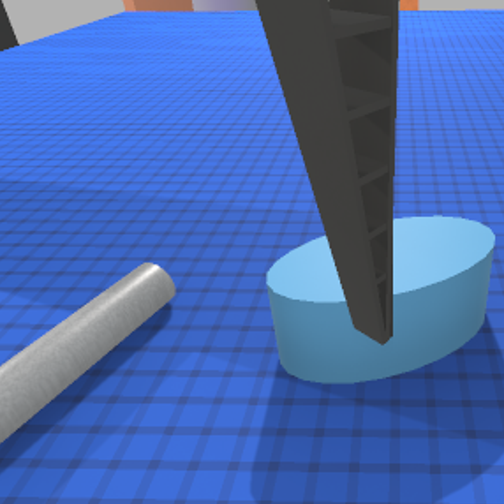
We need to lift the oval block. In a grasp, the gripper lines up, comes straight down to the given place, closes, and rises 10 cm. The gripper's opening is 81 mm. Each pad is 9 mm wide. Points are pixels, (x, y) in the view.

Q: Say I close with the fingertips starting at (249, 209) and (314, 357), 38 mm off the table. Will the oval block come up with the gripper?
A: No
